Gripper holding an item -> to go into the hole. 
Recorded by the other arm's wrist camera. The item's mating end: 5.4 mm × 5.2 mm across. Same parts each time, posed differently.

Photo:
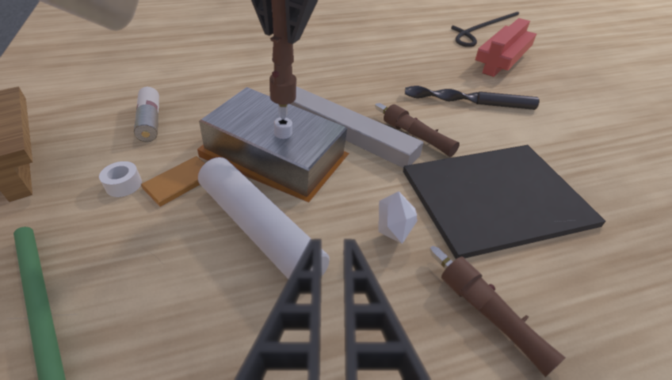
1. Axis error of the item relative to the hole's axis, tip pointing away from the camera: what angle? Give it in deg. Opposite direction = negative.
0
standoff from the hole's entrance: 2.6 mm

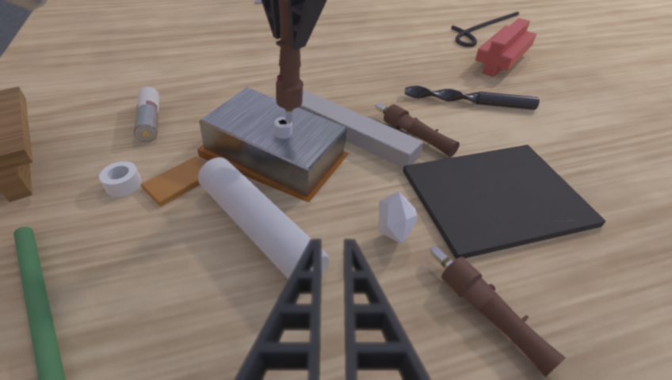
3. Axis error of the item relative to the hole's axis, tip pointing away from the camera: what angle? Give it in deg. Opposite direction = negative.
0
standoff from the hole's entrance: 1.8 mm

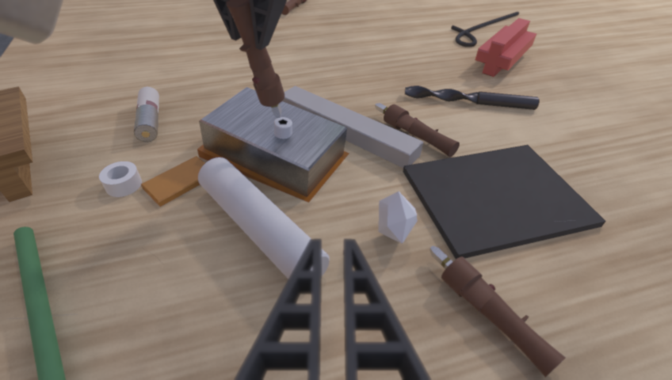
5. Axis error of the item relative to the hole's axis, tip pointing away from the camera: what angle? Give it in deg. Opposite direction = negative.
7
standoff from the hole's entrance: 2.7 mm

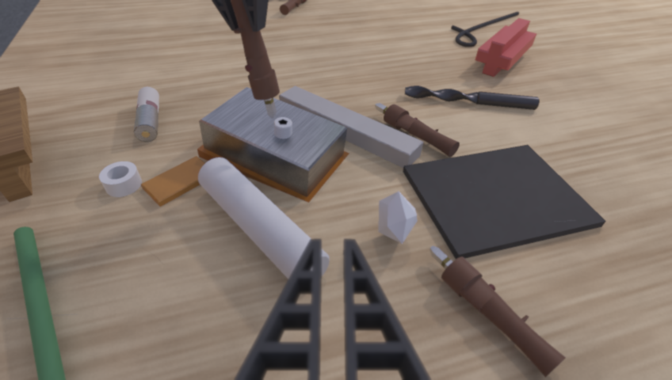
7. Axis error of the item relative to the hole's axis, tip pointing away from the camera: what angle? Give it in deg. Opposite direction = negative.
-9
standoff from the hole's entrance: 5.9 mm

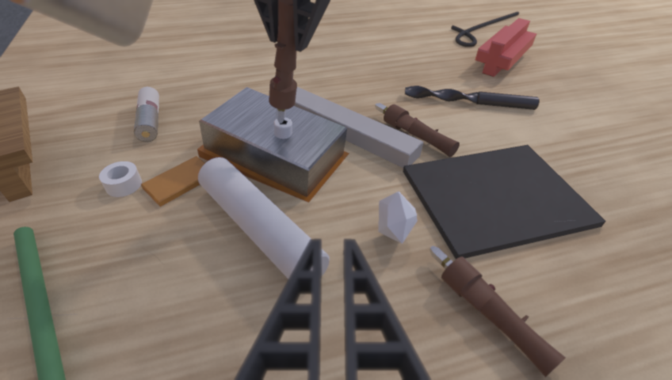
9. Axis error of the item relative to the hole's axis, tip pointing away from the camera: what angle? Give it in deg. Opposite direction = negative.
3
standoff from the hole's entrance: 2.2 mm

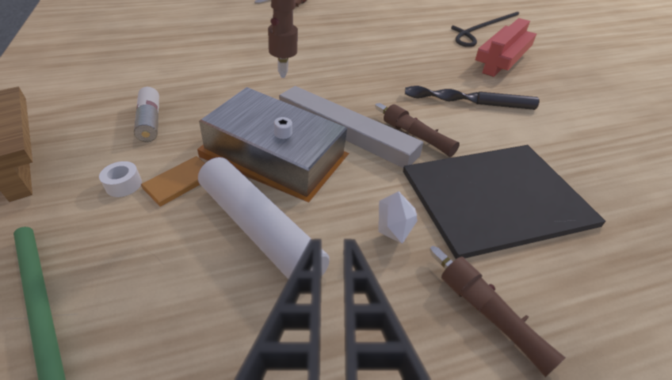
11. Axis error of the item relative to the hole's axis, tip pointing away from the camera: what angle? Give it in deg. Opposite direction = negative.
0
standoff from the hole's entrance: 29.4 mm

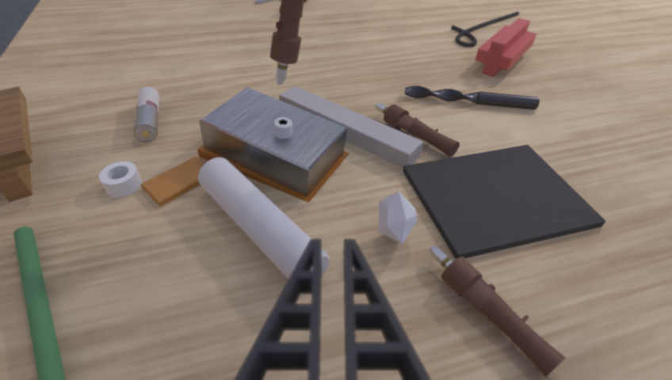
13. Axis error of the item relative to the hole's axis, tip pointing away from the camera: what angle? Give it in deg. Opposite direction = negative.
-7
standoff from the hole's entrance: 24.3 mm

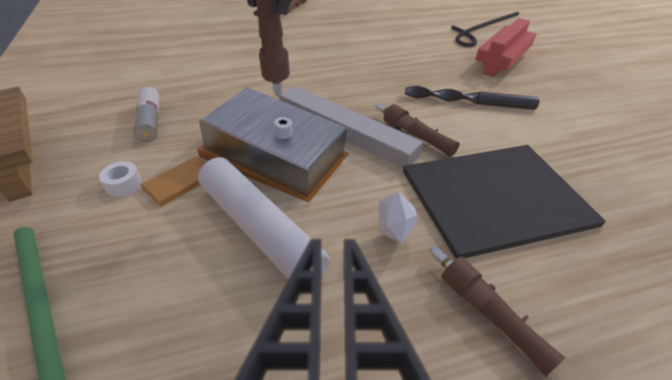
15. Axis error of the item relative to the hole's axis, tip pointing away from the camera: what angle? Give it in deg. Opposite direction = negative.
7
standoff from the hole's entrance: 19.7 mm
